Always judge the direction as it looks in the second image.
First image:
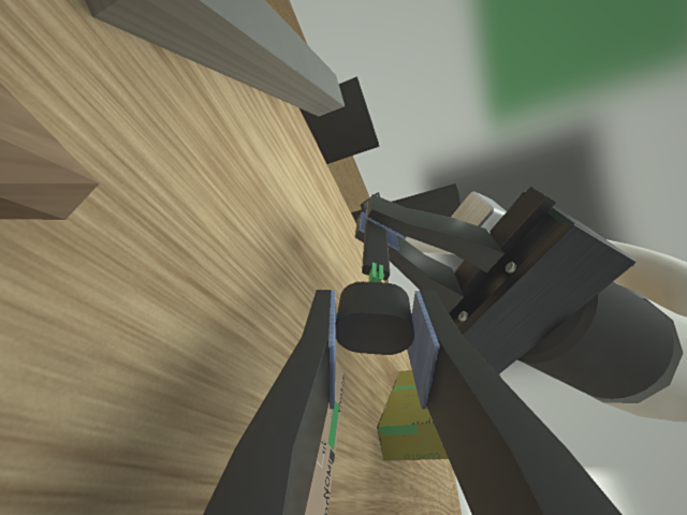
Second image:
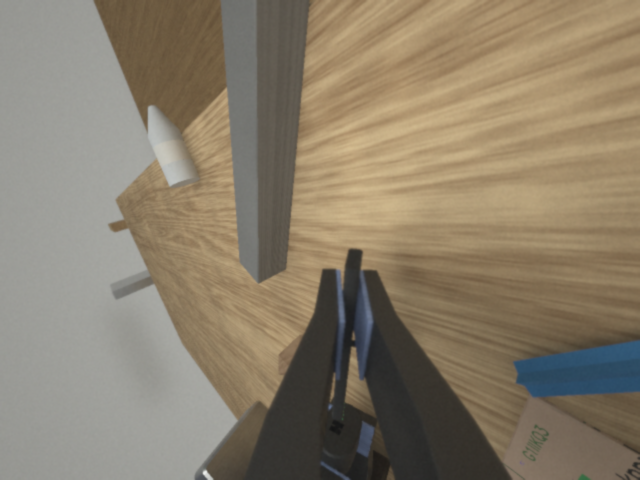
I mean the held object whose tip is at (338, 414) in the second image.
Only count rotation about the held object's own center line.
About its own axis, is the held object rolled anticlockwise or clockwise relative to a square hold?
Clockwise
